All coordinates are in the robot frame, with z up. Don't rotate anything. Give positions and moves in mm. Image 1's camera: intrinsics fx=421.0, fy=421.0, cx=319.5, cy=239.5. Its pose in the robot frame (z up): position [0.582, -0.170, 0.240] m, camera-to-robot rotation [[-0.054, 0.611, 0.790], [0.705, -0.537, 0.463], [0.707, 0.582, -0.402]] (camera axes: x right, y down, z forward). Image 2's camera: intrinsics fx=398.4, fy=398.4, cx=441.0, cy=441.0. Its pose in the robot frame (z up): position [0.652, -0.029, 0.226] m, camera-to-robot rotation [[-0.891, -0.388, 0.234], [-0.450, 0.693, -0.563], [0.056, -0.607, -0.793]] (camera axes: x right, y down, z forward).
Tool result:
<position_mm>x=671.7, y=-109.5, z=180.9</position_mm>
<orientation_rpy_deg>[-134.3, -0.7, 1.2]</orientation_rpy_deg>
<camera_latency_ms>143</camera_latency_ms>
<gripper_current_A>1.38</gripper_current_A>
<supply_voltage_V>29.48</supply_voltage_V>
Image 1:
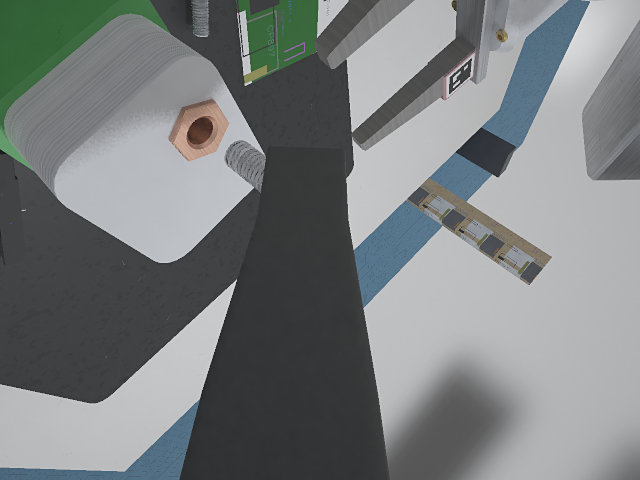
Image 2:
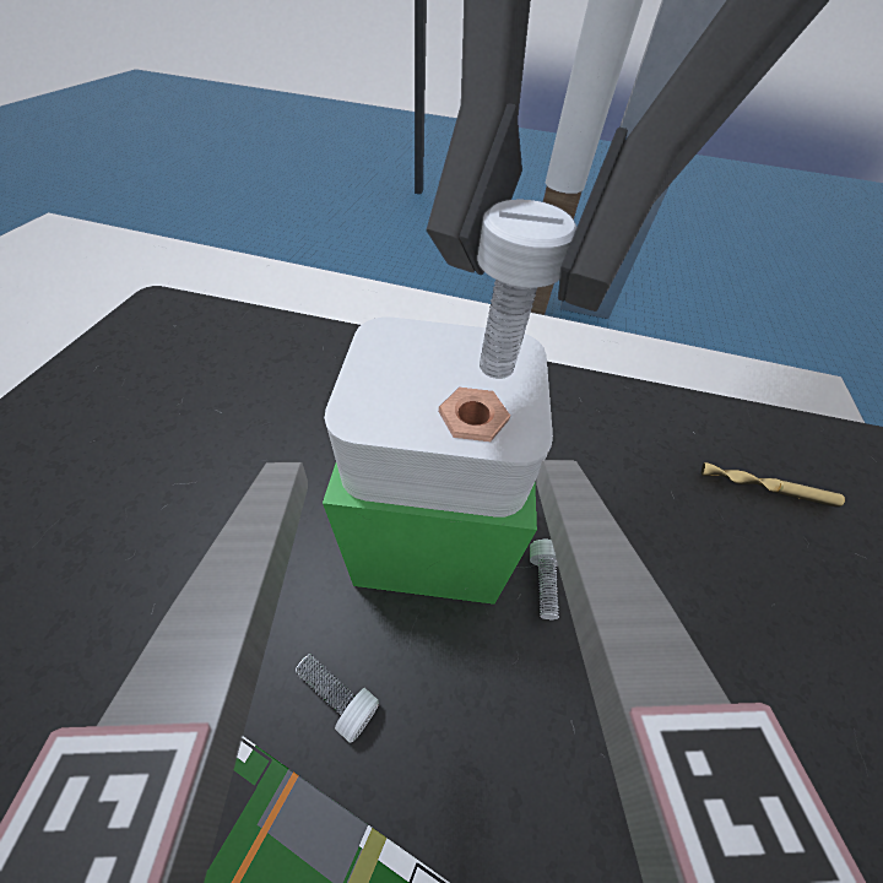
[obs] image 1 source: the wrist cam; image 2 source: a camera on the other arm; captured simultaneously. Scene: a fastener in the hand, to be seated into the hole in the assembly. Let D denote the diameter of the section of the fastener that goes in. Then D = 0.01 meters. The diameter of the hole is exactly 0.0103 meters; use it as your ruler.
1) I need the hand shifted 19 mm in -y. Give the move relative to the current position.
x=0.0, y=-19.0, z=0.0
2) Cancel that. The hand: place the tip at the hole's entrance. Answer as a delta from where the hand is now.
x=3.8, y=0.4, z=-19.5
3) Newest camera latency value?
143 ms
